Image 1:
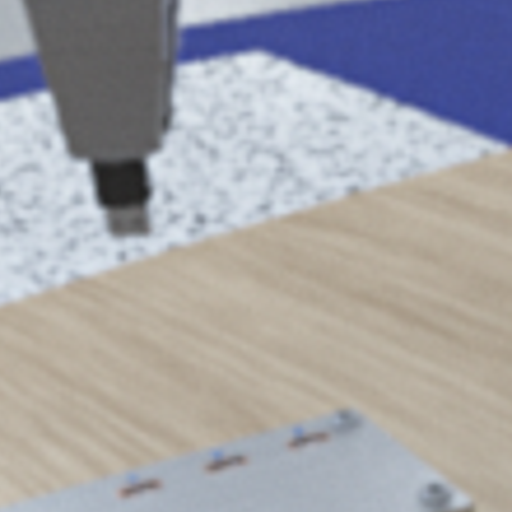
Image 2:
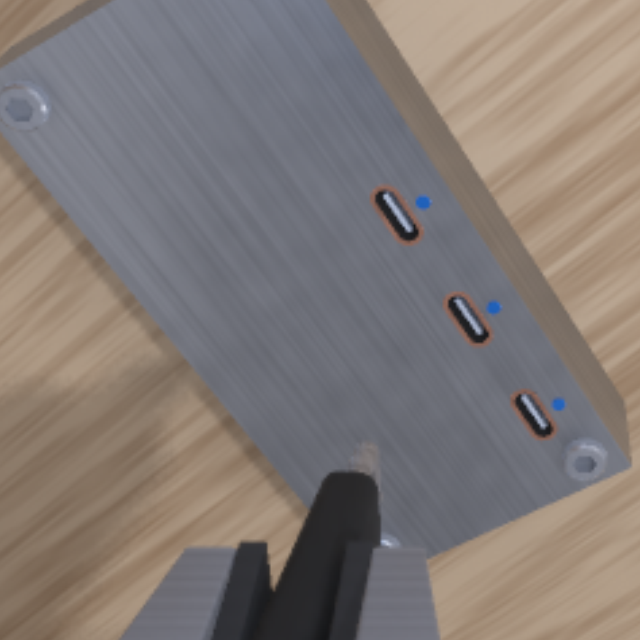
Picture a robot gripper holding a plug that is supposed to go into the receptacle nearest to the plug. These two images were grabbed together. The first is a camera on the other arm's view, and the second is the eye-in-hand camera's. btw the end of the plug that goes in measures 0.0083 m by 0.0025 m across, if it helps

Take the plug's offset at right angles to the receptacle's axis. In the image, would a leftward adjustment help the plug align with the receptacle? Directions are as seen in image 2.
Yes
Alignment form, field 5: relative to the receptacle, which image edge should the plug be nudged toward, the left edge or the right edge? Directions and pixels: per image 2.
Left edge
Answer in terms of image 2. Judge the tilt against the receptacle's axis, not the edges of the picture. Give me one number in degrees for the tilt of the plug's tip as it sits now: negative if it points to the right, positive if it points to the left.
-7°
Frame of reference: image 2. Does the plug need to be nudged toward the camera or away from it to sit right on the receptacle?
Toward it
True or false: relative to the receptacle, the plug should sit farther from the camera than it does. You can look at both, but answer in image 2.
False
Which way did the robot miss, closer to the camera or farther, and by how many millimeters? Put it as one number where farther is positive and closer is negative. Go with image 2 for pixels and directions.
+2.9 mm
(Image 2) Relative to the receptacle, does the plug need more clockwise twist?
No.
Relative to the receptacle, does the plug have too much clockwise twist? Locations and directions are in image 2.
Yes.
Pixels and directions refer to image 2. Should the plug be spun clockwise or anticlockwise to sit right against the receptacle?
anticlockwise
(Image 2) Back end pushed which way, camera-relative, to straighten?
Away from the camera.
